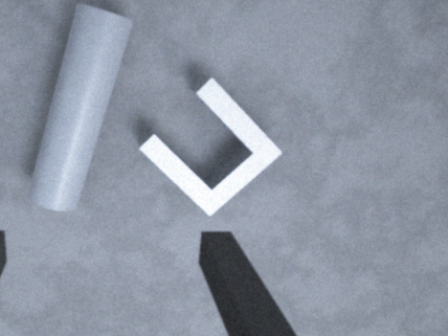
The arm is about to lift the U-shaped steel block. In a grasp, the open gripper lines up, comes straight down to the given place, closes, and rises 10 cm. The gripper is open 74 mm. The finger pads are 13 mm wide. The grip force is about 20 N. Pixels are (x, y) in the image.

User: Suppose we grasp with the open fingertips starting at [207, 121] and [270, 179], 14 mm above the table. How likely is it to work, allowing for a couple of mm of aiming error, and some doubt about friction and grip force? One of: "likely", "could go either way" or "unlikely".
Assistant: likely
